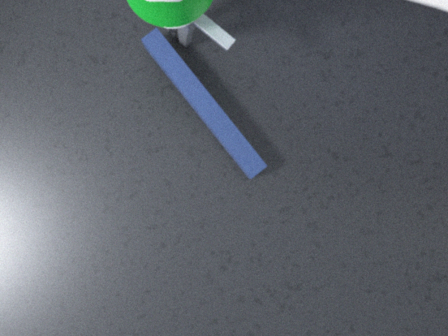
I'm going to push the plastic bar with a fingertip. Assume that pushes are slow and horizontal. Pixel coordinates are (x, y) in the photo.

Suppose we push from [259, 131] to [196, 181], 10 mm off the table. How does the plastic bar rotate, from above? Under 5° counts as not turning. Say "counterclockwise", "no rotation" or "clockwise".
clockwise
